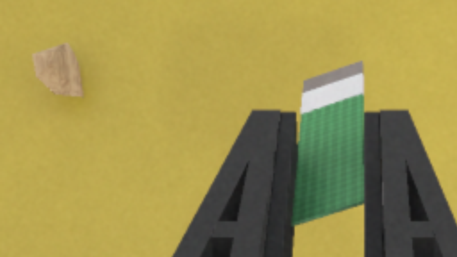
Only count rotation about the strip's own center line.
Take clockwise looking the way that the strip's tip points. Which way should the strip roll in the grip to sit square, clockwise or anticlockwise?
clockwise
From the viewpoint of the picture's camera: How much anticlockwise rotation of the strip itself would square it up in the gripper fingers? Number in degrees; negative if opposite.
-21
